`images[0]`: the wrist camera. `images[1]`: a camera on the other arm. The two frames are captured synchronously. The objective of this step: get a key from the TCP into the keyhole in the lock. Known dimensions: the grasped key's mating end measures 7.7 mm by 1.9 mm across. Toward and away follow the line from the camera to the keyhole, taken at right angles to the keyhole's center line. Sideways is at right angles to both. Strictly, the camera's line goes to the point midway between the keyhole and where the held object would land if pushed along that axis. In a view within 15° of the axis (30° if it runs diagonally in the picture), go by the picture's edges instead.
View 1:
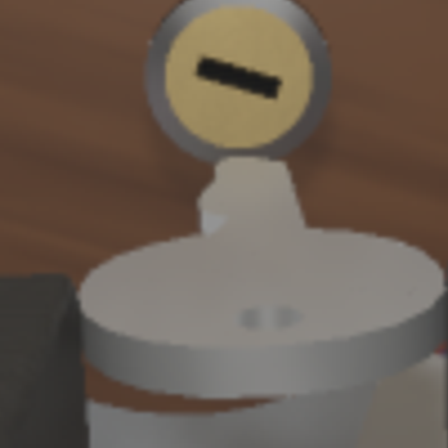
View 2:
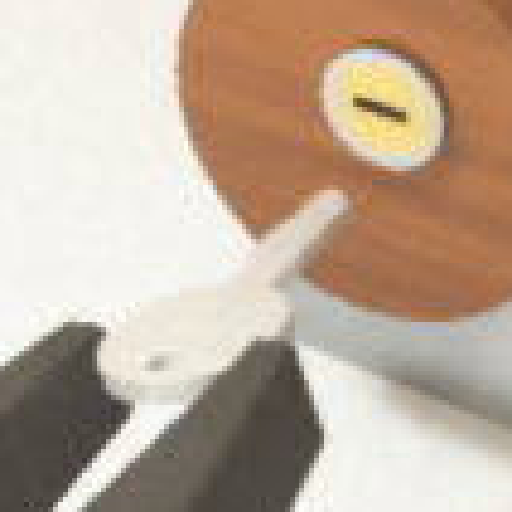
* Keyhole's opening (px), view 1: (238, 77)
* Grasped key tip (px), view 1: (237, 168)
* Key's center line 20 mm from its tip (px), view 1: (249, 235)
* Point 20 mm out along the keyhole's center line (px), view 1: (235, 138)
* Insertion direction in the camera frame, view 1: [0.00, -0.23, 0.97]
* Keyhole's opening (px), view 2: (381, 109)
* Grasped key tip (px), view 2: (333, 197)
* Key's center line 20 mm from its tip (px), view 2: (257, 277)
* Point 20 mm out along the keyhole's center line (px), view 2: (304, 191)
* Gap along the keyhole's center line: 14.8 mm
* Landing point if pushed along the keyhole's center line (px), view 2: (388, 137)
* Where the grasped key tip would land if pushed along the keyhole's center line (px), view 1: (239, 121)

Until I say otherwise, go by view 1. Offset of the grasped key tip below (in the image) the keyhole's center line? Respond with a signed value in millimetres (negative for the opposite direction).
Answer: 4.2

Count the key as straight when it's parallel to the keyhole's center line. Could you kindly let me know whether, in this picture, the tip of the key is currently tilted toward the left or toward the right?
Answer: The tip is tilted toward the left.

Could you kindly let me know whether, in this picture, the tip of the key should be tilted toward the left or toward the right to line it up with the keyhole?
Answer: The tip should be tilted toward the right.

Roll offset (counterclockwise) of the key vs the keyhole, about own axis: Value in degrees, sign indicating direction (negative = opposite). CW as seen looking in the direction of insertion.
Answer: 20

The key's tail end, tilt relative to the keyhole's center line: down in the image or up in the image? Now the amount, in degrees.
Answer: 4° up
